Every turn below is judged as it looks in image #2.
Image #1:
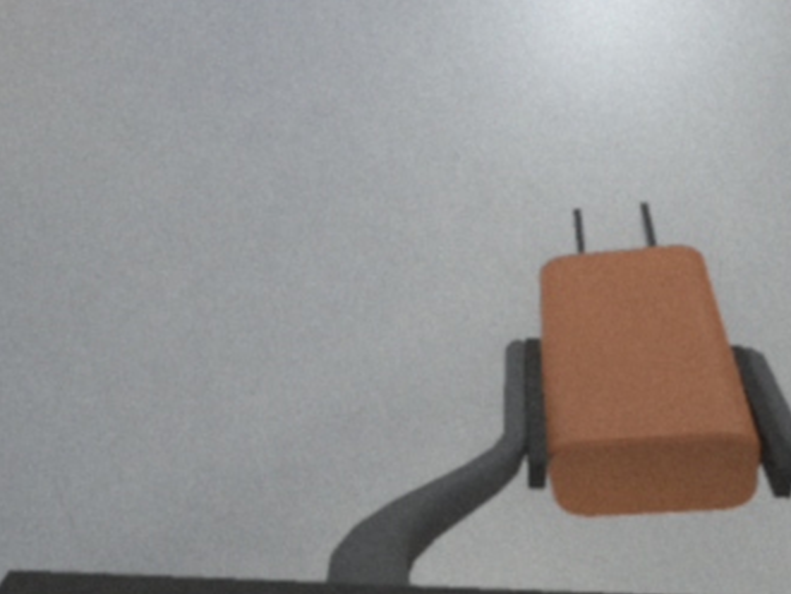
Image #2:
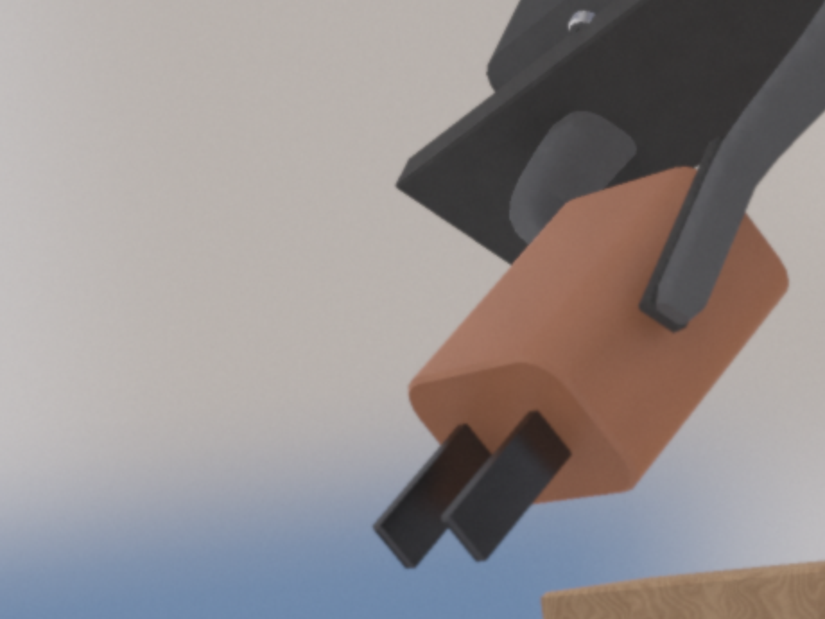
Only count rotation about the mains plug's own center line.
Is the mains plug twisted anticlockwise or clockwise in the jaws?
clockwise
